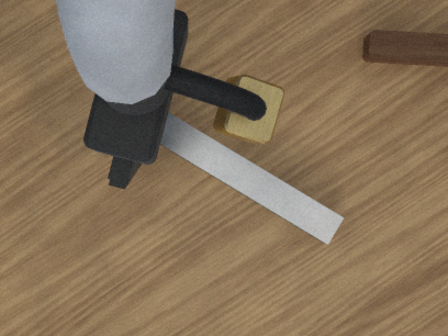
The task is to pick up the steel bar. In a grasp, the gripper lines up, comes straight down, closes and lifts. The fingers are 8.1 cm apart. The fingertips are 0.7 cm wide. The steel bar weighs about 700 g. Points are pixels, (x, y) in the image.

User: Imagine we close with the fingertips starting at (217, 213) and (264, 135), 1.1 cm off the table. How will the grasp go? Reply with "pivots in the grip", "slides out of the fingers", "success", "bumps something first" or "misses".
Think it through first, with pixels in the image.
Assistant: Way in: clear.
The fingers overlap it by 0.6 cm from their tips.
Width at the pads: 2.7 cm
Once gripped, the pads press on it head-on.
Weight: about 700 g
Center of mass: (241, 175), 0.1 cm horizontally from the middle of where it's gripped
The pads can hold that.
Answer: success
